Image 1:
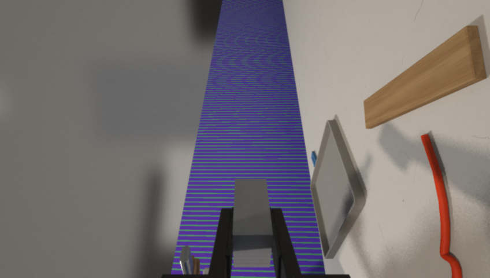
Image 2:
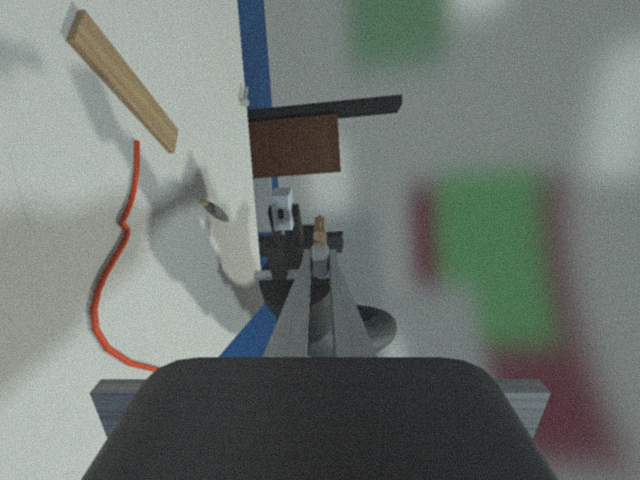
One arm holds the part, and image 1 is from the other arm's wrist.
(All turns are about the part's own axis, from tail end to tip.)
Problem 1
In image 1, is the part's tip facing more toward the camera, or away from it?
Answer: Toward
